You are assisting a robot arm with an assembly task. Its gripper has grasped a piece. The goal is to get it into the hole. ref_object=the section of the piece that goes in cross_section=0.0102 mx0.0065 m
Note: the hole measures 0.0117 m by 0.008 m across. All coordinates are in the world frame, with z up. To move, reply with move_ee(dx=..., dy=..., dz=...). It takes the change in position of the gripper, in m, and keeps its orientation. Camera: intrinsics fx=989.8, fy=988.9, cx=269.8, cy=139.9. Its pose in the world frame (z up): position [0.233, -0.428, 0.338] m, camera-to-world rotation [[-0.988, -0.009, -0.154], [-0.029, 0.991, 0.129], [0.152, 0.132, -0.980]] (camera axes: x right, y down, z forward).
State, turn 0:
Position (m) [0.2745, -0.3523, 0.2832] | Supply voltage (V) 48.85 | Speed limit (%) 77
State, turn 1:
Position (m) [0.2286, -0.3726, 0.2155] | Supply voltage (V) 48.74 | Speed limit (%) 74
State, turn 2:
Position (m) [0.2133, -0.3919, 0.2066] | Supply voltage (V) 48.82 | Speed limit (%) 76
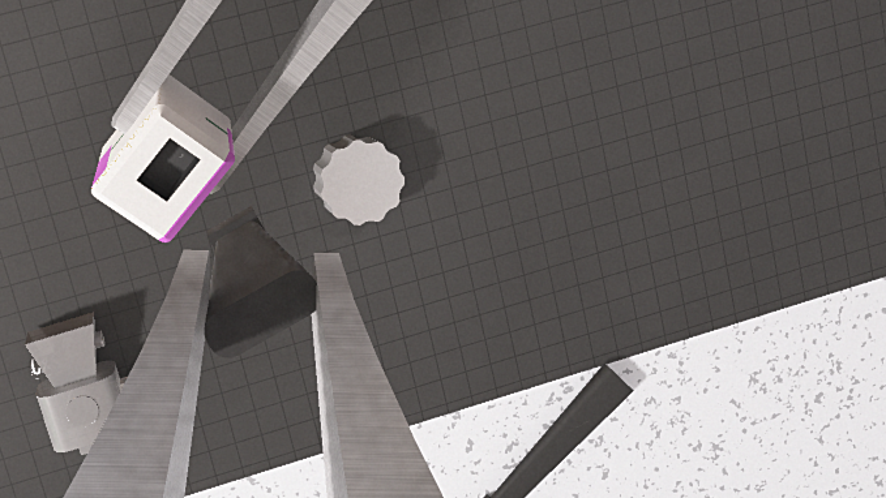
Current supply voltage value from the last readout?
48.82 V

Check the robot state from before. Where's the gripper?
[0.2133, -0.3919, 0.2066]

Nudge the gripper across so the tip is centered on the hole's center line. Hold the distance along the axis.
move_ee(dx=0.0141, dy=-0.0099, dz=0.0008)
